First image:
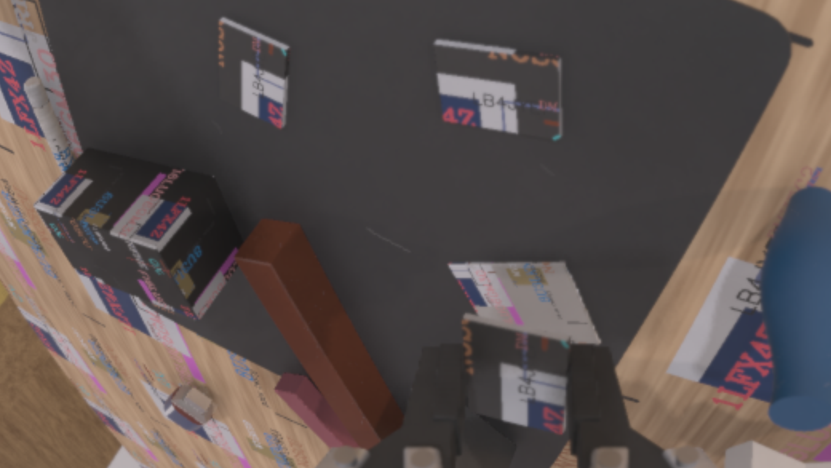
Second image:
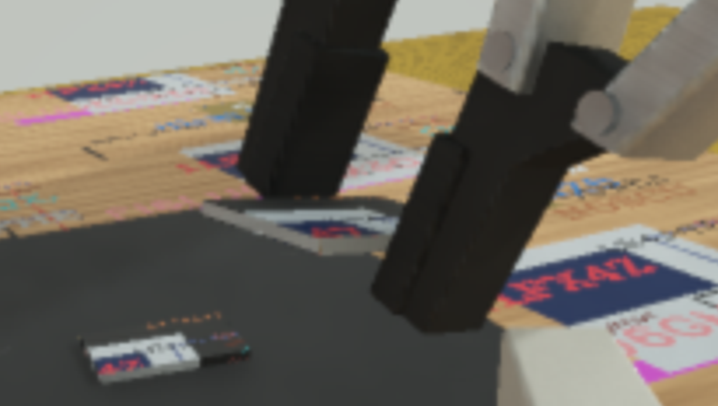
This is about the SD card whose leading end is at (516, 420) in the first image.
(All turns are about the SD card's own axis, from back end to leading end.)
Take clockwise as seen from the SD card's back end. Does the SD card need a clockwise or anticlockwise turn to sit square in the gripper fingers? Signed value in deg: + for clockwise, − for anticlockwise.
-18
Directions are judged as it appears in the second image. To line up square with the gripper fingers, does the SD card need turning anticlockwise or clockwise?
Clockwise
